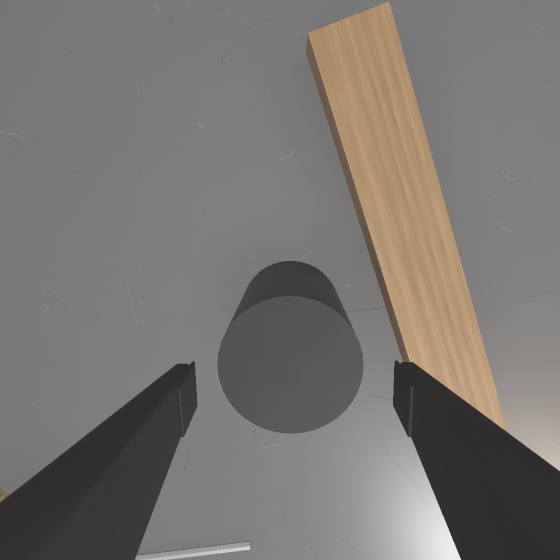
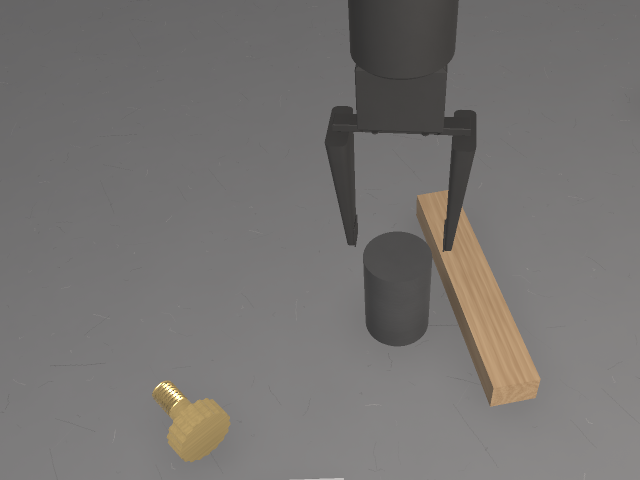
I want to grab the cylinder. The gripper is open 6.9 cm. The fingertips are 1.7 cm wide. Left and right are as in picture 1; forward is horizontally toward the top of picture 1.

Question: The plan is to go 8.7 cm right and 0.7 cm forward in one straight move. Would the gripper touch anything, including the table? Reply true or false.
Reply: false
